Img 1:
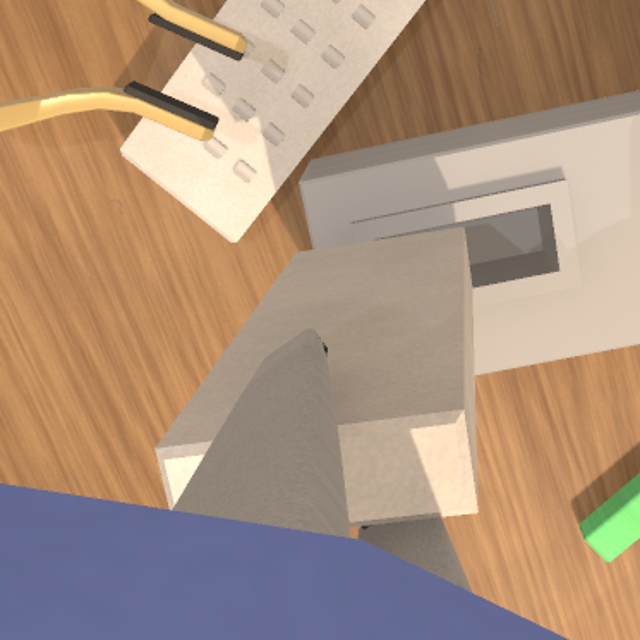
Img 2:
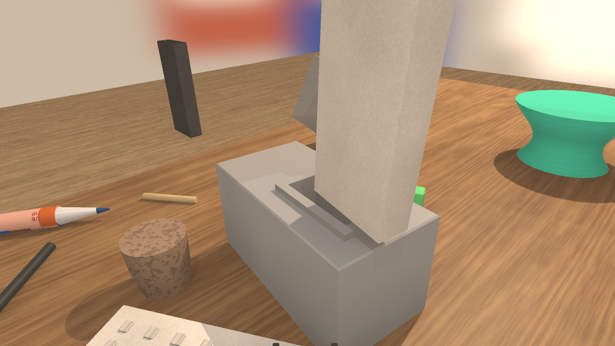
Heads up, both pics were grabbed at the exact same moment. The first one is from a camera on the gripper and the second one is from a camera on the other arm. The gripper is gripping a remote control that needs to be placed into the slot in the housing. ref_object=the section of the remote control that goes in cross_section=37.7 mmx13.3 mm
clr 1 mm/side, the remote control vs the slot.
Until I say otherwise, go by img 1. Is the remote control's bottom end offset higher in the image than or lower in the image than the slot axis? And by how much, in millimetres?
Lower, 2.4 mm
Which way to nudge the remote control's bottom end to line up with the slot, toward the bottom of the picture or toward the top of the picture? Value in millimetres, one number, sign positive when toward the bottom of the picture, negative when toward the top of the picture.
-2.4
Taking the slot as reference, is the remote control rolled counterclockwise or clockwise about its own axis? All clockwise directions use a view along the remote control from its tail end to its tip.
Clockwise
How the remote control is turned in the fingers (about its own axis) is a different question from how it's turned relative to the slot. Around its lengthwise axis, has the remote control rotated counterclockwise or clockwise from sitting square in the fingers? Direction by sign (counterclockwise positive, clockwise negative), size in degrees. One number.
-26
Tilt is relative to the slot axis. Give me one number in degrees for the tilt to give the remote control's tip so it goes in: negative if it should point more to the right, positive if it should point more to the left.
+4°
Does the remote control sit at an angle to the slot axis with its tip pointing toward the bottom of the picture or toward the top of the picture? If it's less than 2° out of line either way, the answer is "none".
none
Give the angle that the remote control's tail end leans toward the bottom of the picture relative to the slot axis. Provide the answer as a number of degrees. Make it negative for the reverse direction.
1
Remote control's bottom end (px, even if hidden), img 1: [384, 268]
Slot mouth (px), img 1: [467, 255]
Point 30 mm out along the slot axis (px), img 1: [479, 282]
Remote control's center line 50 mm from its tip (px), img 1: [365, 326]
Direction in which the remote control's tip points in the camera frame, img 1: [0.10, -0.35, 0.93]
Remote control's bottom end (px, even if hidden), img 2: [356, 211]
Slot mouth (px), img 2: [328, 197]
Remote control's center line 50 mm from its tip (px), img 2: [372, 79]
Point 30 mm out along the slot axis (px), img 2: [328, 129]
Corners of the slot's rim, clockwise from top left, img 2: [288, 184], [315, 174], [375, 211], [346, 225]
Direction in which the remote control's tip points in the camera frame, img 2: [-0.02, 0.86, 0.51]
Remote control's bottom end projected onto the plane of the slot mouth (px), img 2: [356, 218]
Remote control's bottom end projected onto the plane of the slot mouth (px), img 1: [384, 265]
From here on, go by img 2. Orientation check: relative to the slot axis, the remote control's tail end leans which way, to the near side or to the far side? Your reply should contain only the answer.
Near side
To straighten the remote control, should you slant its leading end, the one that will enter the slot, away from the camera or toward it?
toward
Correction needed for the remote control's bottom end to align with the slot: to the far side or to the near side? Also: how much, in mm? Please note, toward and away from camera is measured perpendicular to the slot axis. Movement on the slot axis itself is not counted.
Far side, 15.2 mm
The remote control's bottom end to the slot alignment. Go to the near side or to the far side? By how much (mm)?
Far side, 15.2 mm
